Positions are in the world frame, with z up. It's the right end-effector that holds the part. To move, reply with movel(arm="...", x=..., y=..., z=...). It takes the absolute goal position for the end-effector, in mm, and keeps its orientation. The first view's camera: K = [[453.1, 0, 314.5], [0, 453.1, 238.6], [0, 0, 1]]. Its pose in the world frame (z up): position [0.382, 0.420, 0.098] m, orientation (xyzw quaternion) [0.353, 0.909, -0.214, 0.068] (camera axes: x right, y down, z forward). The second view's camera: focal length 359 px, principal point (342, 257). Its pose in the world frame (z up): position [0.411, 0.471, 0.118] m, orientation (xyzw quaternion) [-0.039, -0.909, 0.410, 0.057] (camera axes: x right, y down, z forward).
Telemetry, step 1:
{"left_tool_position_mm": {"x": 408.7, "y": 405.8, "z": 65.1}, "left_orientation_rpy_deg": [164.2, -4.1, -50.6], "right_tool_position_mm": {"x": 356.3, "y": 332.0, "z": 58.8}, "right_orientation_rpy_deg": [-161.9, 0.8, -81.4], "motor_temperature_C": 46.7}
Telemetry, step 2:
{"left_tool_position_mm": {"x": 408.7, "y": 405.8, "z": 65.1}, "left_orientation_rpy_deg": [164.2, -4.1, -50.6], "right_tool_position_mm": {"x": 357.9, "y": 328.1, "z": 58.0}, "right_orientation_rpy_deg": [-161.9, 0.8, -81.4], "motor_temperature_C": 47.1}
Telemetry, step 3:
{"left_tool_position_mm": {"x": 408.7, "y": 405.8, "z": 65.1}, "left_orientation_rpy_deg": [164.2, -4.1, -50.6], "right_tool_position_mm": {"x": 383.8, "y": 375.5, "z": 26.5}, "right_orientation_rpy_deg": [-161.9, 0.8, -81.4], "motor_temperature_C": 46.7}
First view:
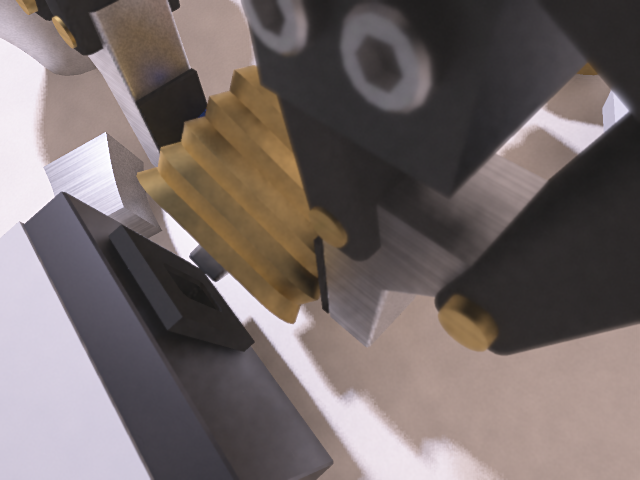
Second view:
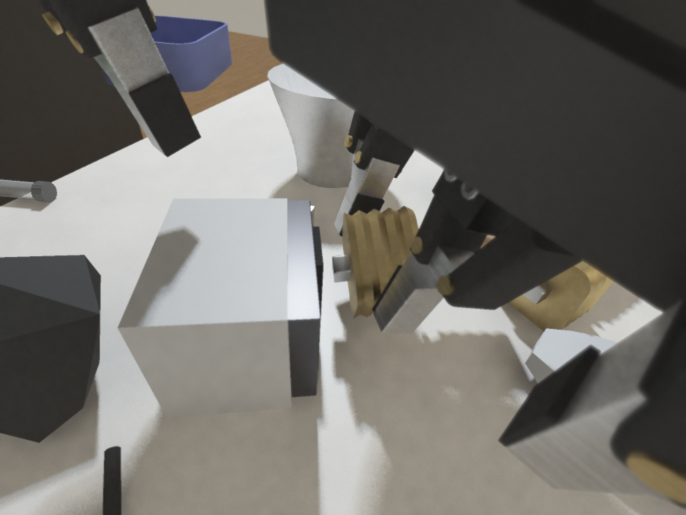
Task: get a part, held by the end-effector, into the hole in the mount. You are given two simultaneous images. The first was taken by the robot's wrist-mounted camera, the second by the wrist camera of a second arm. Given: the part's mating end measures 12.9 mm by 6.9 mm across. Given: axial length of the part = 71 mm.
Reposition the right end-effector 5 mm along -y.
movel(arm="right", x=383.8, y=370.5, z=26.5)
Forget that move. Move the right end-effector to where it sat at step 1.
movel(arm="right", x=356.3, y=332.0, z=58.8)
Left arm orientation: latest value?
[164.2, -4.1, -50.6]
